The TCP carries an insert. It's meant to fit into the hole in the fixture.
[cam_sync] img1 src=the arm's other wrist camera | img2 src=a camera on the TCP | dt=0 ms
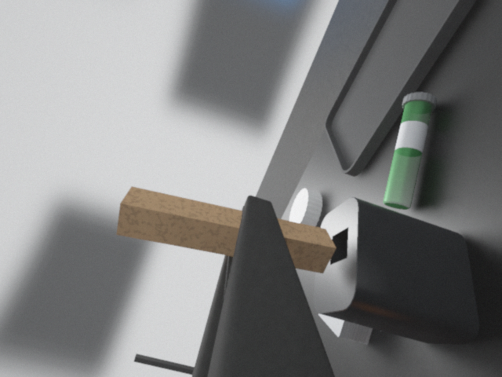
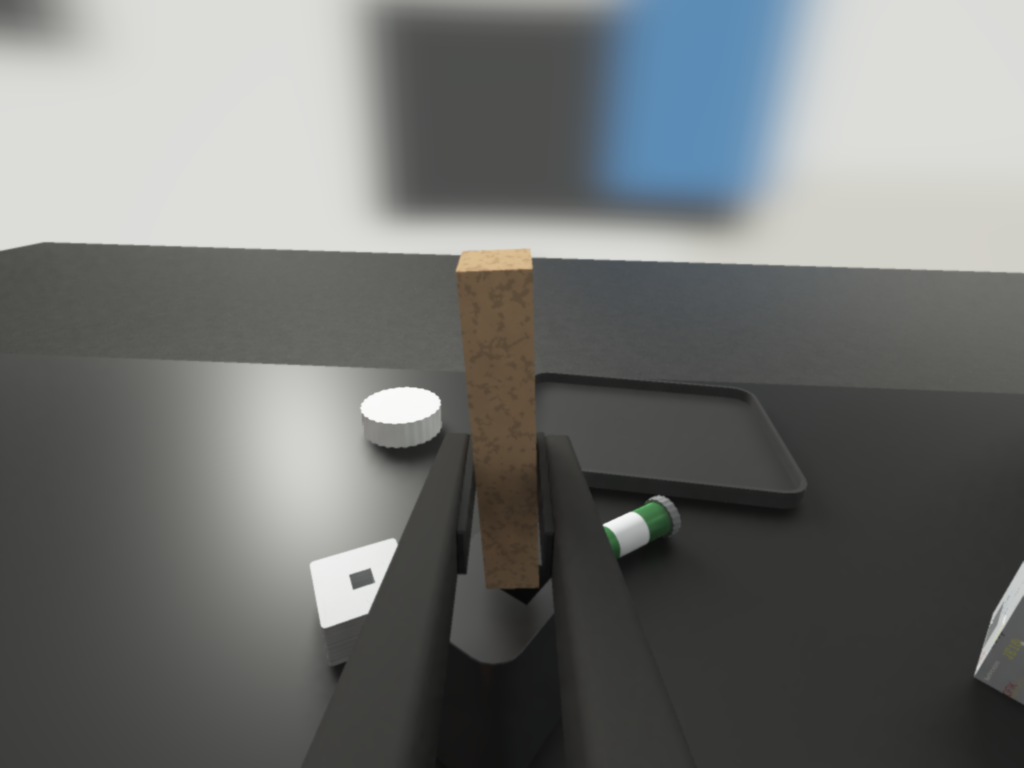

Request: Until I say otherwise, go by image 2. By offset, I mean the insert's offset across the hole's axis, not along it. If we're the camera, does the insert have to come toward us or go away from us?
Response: away from us
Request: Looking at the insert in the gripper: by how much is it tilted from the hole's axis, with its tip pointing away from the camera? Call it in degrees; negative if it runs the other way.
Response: +4
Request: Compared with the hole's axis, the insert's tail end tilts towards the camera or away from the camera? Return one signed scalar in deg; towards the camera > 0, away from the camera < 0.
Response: +4
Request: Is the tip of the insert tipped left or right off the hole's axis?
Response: Right
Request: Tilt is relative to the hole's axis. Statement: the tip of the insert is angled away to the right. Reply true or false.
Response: true
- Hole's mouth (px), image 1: (339, 246)
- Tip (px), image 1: (324, 250)
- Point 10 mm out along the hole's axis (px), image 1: (320, 240)
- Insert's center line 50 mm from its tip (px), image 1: (223, 230)
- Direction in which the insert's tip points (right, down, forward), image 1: [0.96, 0.22, 0.19]
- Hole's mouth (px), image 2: (520, 576)
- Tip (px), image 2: (512, 567)
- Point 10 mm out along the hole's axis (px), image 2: (521, 552)
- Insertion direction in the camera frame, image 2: [-0.02, 0.90, 0.43]
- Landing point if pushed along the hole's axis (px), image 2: (511, 585)
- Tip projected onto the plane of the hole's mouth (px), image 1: (338, 255)
